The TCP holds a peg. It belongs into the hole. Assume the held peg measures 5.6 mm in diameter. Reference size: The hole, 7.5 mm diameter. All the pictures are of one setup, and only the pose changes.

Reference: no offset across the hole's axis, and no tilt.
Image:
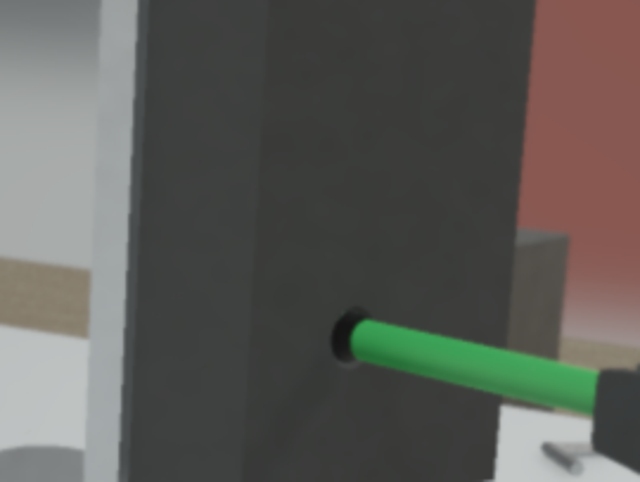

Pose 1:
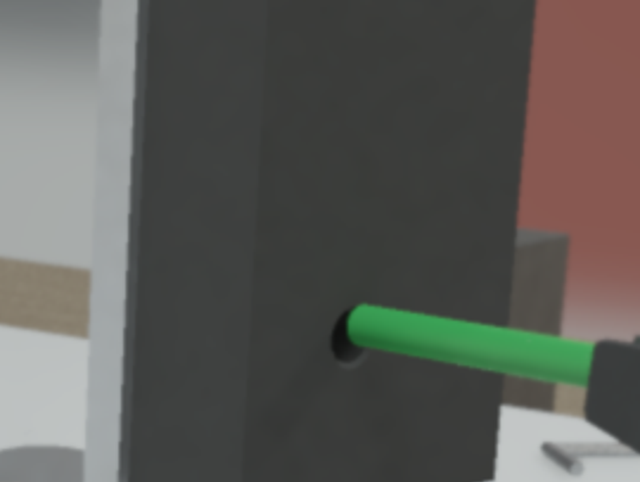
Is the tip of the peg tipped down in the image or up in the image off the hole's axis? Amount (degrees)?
Down, 2°

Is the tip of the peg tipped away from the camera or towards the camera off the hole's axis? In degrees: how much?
Away, 1°

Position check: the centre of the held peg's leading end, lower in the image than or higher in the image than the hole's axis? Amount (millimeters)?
Higher, 2.0 mm
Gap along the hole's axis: 1.5 mm

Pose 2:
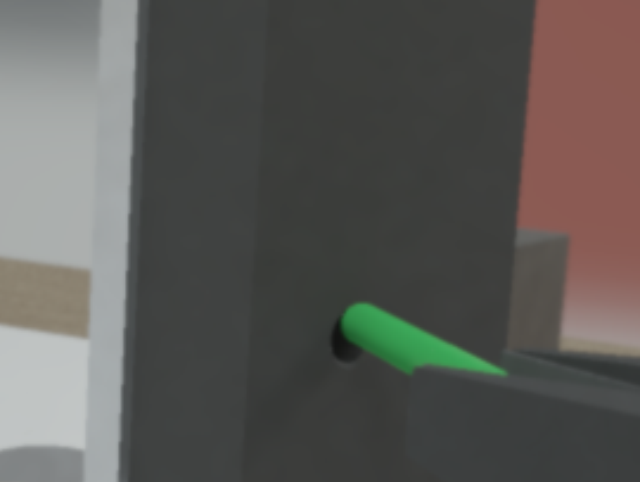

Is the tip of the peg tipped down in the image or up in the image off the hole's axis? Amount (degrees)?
Up, 6°

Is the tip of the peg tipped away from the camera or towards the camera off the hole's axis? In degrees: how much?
Away, 26°

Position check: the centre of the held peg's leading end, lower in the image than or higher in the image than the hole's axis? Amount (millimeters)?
Higher, 2.2 mm
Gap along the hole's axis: 1.4 mm

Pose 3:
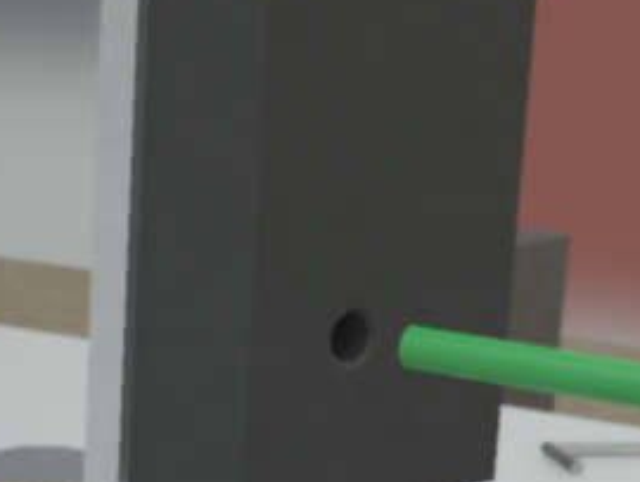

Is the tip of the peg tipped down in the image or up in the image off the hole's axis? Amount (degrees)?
Down, 3°

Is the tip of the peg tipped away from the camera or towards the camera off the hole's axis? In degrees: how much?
Towards, 14°

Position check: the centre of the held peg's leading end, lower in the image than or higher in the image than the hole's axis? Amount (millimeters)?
Higher, 0.5 mm
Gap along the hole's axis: 11.6 mm

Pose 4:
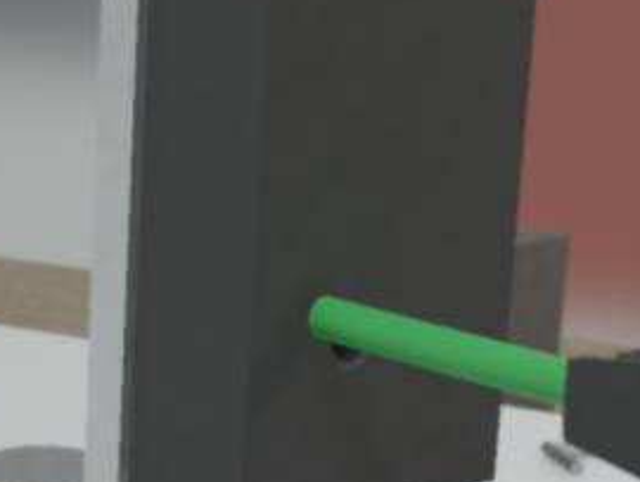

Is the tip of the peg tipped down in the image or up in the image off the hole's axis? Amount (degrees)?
Up, 2°

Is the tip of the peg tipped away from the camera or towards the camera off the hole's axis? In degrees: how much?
Towards, 4°

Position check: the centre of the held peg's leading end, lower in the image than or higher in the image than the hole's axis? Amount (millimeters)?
Higher, 1.8 mm
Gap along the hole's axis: 1.9 mm
